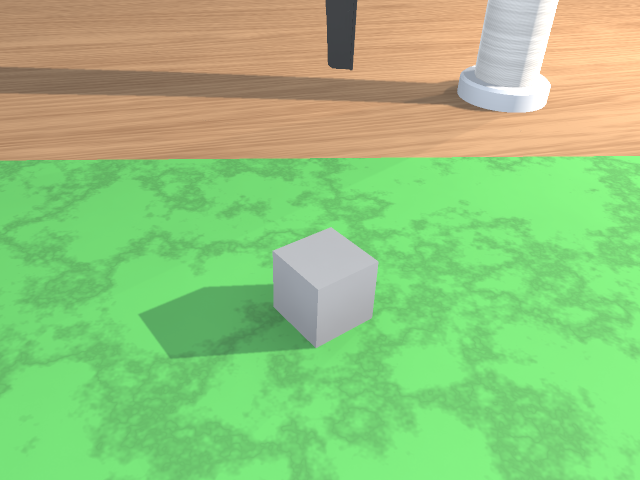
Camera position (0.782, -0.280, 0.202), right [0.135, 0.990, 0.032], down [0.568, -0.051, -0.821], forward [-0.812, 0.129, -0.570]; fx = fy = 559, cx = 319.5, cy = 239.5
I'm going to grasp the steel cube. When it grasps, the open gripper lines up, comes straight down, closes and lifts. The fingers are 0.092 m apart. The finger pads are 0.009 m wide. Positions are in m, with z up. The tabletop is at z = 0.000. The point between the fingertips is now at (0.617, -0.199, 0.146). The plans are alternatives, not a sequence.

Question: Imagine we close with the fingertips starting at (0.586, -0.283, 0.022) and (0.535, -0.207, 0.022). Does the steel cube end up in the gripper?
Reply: Yes

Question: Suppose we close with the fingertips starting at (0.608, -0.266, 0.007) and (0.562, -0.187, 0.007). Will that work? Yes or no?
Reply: No
